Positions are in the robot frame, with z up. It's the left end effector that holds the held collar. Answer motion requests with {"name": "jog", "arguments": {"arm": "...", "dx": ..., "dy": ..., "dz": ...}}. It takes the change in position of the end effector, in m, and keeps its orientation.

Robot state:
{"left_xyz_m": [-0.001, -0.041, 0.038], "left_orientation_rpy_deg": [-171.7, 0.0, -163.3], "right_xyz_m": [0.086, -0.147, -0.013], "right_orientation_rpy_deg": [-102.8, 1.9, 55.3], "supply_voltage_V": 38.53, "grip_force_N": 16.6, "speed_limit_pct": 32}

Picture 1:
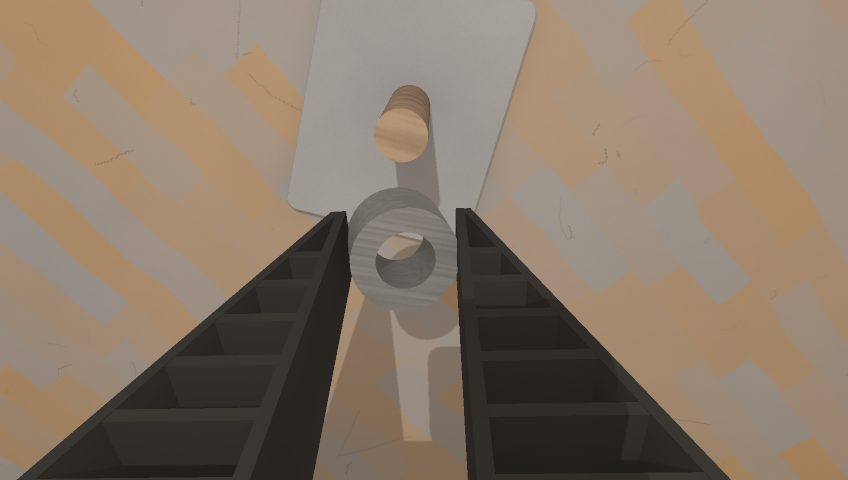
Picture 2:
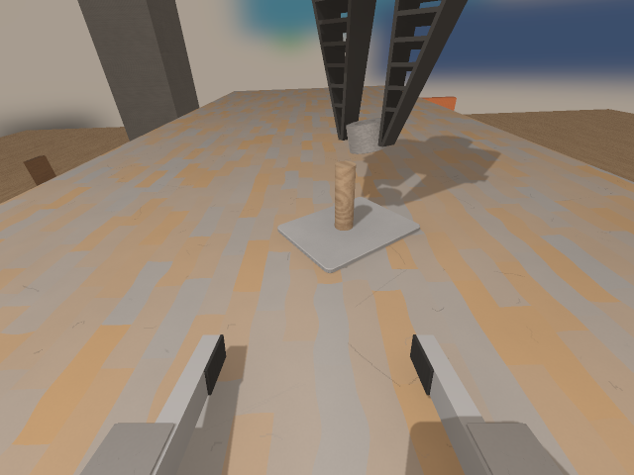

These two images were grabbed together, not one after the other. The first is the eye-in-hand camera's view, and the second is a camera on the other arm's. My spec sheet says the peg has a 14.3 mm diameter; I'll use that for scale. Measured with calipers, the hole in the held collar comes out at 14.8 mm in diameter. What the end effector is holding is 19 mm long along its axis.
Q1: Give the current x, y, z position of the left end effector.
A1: [-0.001, -0.041, 0.038]

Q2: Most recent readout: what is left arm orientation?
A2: [-171.7, 0.0, -163.3]
